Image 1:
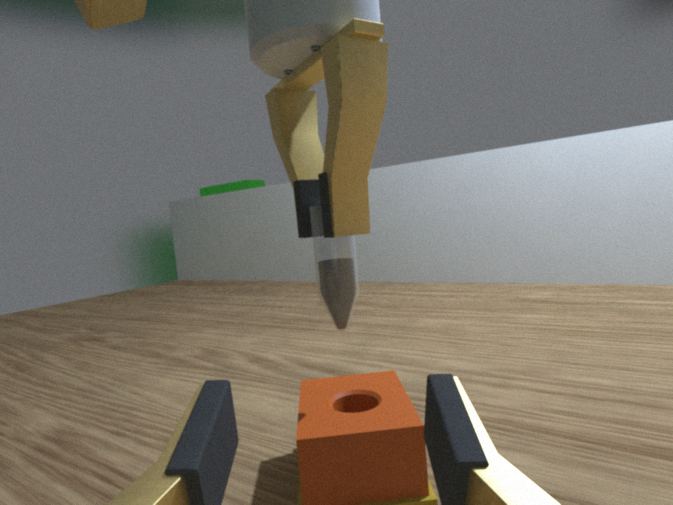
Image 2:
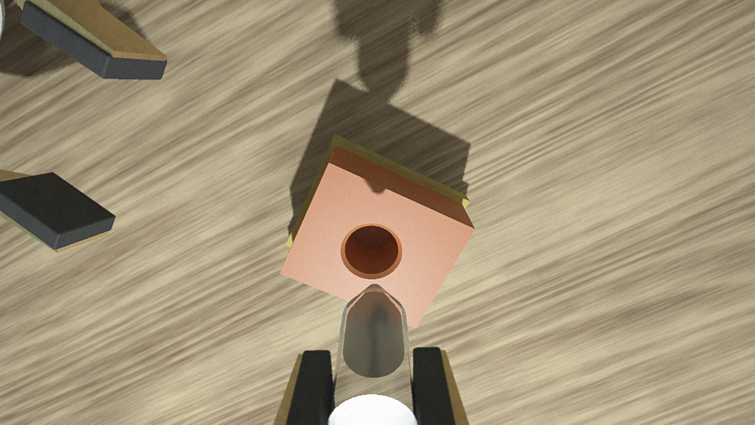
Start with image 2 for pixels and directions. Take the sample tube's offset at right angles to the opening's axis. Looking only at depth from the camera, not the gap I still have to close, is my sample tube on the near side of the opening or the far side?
It's on the near side.
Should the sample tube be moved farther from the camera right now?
Yes
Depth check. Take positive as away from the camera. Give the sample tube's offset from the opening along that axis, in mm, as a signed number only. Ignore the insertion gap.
-3.5
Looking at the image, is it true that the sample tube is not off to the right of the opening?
No
